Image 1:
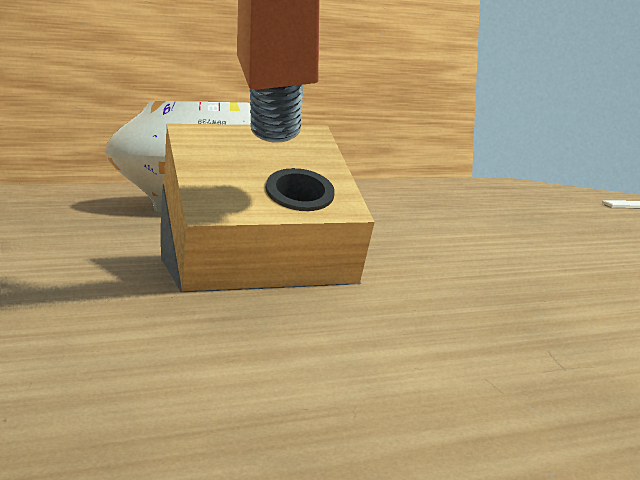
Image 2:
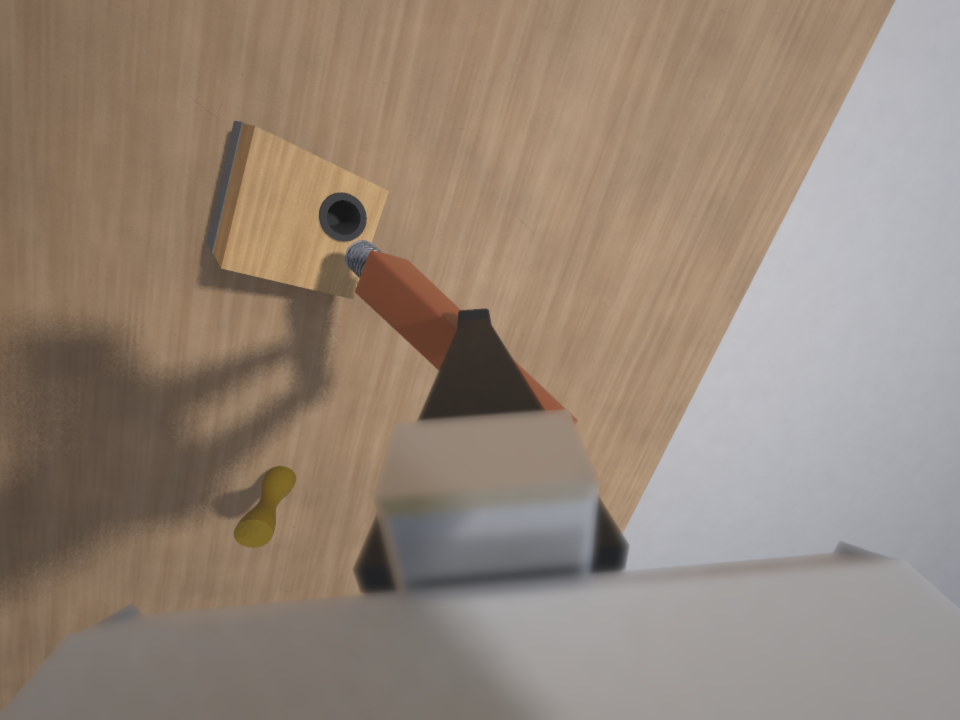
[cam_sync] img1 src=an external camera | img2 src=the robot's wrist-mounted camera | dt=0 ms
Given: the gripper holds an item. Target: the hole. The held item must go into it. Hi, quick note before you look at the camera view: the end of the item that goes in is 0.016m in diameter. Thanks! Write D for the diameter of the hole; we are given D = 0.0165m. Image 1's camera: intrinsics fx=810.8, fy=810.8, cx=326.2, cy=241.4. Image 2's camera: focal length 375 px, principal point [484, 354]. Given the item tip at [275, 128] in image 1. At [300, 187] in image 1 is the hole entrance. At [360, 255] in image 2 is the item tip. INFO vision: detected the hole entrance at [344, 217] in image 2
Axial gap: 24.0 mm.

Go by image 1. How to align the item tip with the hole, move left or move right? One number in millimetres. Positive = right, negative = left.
11

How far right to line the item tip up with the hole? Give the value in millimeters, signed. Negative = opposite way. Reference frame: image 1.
11

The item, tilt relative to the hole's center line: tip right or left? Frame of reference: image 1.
right

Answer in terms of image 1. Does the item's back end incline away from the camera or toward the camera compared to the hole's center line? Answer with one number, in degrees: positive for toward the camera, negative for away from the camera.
7.5

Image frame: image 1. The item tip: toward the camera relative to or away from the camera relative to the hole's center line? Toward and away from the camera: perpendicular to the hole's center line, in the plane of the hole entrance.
toward

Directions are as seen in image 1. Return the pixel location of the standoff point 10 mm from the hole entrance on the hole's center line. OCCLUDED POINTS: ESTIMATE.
[304, 161]

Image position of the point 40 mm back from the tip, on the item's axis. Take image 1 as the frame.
[278, 9]

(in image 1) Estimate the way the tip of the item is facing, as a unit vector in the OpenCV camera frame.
[-0.06, 0.71, 0.70]

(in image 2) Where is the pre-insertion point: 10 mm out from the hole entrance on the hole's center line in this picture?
[351, 222]

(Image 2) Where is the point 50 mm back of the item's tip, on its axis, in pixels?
[416, 308]

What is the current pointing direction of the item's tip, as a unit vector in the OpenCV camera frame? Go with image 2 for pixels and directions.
[-0.62, -0.56, 0.55]

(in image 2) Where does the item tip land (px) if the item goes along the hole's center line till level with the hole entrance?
[342, 243]

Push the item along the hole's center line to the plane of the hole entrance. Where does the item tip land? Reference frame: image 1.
[266, 192]
